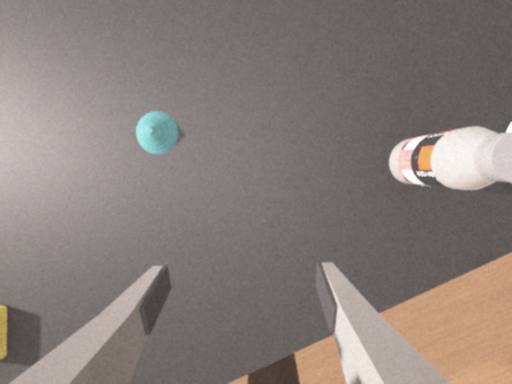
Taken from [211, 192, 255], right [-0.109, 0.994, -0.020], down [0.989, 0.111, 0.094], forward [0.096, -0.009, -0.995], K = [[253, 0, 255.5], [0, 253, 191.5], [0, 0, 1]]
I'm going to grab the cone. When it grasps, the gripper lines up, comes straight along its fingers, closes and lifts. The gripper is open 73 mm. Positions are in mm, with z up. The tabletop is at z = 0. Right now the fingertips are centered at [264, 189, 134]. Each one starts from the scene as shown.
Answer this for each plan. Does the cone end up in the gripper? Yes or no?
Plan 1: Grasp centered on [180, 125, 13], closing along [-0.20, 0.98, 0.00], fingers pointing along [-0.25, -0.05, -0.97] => No
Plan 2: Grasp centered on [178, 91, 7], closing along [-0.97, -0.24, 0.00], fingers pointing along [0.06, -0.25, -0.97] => No
